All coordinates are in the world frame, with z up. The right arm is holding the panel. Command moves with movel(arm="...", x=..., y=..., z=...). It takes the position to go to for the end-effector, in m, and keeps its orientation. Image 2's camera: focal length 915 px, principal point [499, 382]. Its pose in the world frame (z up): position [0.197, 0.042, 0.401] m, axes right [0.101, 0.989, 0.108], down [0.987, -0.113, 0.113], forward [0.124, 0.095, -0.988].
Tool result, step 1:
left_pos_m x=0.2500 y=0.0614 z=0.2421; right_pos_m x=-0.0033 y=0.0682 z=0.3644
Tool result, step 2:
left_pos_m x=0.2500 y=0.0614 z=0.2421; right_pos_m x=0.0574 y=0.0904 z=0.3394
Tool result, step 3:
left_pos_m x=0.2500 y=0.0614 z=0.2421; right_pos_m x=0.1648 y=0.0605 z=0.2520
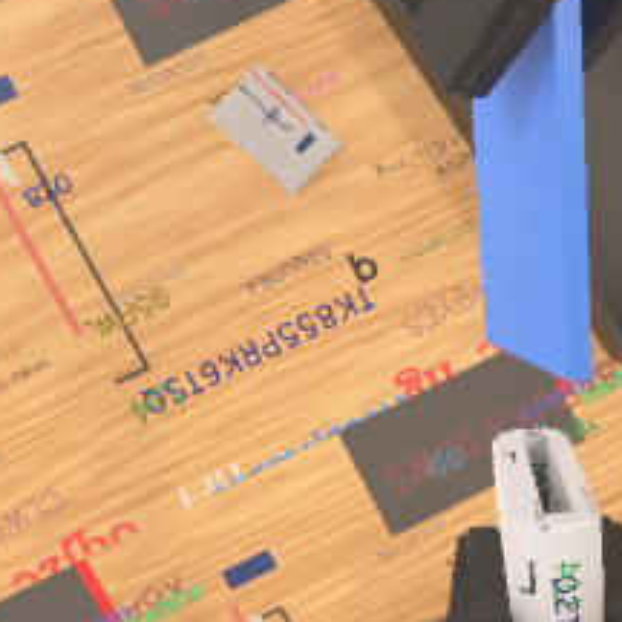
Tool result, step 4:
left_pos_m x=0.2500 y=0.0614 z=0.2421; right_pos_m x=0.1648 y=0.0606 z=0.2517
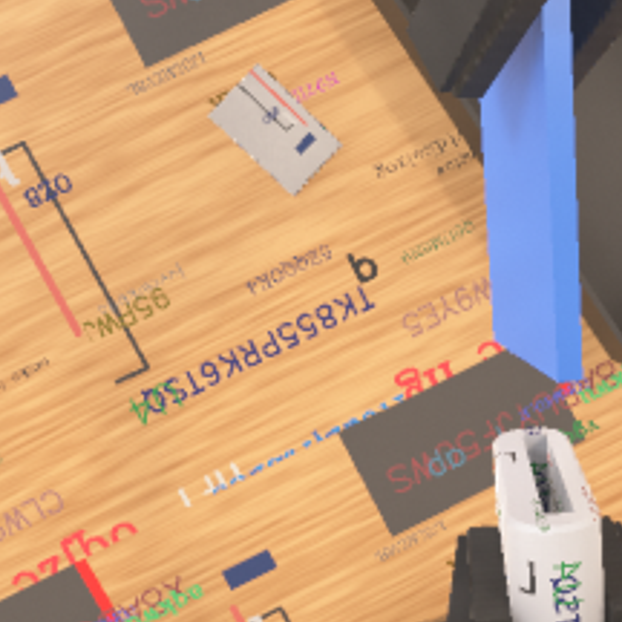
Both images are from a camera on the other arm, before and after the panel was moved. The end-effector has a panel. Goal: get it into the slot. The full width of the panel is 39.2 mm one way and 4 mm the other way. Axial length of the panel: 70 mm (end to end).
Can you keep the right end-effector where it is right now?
movel(arm="right", x=0.1648, y=0.0606, z=0.2517)
